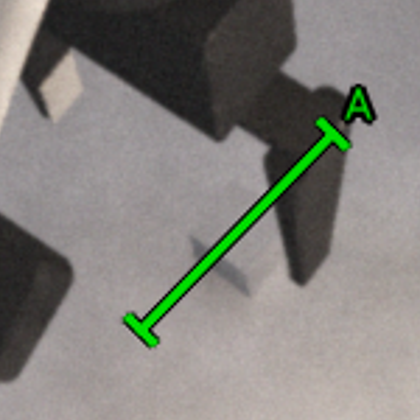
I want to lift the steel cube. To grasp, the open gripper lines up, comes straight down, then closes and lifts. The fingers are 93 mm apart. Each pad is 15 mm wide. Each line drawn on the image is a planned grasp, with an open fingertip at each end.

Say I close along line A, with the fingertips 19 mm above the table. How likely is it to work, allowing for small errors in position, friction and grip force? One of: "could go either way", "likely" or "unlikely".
likely
